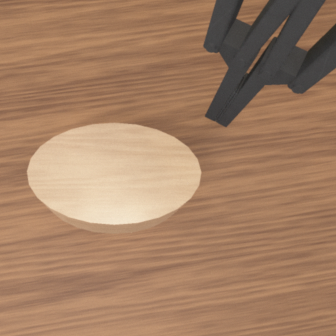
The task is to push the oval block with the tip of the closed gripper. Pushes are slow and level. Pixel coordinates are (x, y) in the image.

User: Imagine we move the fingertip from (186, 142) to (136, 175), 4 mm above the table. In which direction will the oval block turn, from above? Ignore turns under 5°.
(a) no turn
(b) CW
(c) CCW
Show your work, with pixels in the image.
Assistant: In the image, it goes mostly left.
The center of mass is at (114, 182). Projected to the push's height, it's at (114, 189).
The push's line passes through the center of mass.
Pushing left, through the center of mass, slides it with almost no turn.
Answer: a
